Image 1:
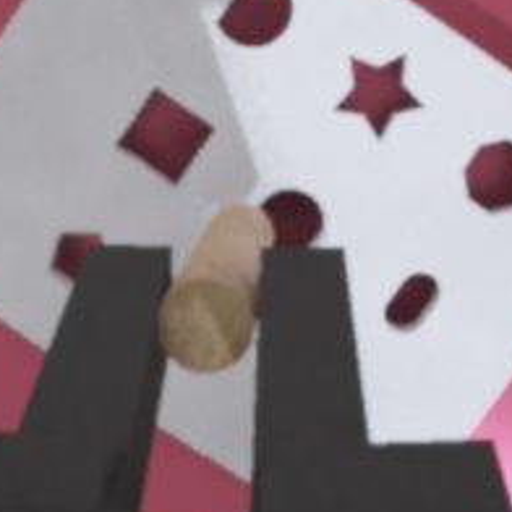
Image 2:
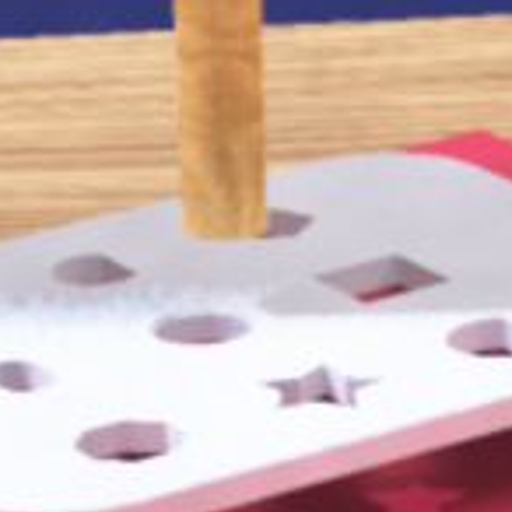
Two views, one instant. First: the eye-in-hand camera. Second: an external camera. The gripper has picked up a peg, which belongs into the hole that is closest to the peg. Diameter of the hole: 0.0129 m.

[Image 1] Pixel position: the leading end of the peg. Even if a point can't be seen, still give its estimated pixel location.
(240, 235)
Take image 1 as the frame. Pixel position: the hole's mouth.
(290, 223)
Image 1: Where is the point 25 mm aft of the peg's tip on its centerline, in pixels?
(228, 264)
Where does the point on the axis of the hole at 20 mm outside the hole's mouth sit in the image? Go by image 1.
(291, 246)
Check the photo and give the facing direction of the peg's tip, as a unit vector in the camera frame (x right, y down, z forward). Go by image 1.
[0.04, 0.04, 1.00]
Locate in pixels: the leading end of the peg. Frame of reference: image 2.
(225, 227)
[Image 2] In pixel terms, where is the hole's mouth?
(203, 326)
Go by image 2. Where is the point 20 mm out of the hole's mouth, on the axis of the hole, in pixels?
(192, 185)
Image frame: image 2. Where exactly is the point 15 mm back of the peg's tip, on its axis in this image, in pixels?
(221, 121)
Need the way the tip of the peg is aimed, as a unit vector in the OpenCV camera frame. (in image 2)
[0.05, 0.98, 0.21]
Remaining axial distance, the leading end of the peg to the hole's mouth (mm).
11.0 mm
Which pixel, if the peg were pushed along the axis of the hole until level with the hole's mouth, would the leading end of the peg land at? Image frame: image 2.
(231, 303)
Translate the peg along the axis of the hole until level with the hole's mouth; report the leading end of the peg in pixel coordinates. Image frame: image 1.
(242, 222)
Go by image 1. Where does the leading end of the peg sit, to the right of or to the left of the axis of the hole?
left
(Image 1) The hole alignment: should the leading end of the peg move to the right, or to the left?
right
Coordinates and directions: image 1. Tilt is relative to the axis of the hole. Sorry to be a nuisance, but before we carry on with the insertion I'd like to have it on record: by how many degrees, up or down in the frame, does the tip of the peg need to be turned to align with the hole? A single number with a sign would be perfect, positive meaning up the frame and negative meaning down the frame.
+2°
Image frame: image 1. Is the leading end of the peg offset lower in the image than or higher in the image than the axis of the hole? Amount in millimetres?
0.1 mm higher
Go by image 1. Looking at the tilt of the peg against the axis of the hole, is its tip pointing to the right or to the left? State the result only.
right
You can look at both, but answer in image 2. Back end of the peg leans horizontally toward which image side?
Right
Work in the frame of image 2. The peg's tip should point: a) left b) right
b
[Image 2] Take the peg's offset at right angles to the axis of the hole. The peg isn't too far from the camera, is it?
Yes, it is.
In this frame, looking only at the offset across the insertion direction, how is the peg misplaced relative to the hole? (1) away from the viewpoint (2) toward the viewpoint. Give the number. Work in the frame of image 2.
1
